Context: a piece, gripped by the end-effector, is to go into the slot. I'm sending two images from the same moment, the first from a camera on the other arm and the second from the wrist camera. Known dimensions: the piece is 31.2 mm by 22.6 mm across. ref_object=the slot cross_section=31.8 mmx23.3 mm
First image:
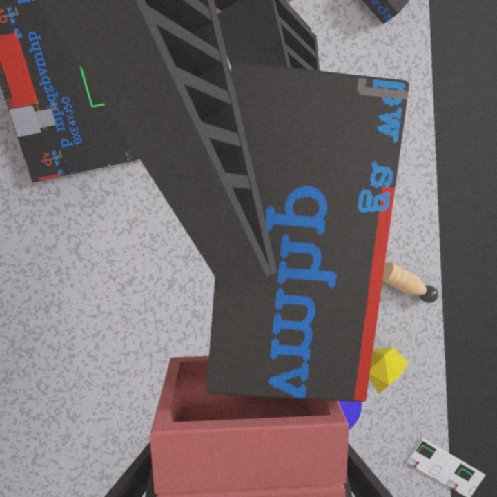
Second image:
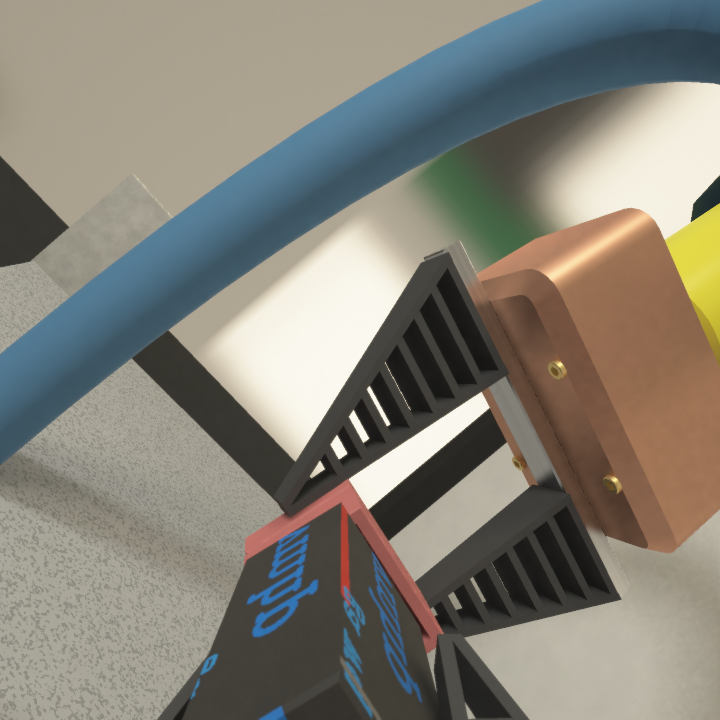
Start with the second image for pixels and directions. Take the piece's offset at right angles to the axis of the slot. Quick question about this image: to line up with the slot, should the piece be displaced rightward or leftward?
It should be displaced rightward.
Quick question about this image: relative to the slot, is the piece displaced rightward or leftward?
It's displaced leftward.
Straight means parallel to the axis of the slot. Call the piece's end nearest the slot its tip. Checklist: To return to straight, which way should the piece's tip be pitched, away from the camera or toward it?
The tip should be pitched 4° toward the camera.
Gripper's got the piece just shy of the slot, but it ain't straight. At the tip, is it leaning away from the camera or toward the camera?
Away
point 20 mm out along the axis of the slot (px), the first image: (245,300)
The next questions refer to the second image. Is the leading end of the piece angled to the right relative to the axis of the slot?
yes
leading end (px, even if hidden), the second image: (334,592)
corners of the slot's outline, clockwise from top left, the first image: (180,361), (307,356), (330,415), (167,422)
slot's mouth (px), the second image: (348,613)
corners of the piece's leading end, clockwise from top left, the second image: (251,559), (340,505), (415,624), (327,677)
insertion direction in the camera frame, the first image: [0.01, 0.97, 0.24]
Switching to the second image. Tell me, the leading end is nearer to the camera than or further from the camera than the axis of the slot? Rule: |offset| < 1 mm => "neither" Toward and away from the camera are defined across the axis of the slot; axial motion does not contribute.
nearer
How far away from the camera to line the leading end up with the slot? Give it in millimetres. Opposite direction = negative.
+6.9
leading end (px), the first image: (279,373)
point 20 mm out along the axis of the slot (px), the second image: (365,669)
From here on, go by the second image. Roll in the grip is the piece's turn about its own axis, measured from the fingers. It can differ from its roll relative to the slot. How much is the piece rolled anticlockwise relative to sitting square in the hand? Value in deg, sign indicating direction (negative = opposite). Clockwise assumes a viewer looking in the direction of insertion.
+31
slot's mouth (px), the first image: (246,385)
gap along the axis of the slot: 2.7 mm
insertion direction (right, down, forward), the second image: [-0.17, -0.10, 0.98]
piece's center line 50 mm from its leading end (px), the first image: (303,141)
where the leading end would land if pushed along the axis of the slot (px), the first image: (279,384)
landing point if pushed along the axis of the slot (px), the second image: (332,586)
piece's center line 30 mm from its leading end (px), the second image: (331,677)
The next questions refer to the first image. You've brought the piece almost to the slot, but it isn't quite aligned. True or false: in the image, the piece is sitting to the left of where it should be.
False
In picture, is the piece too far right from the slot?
Yes
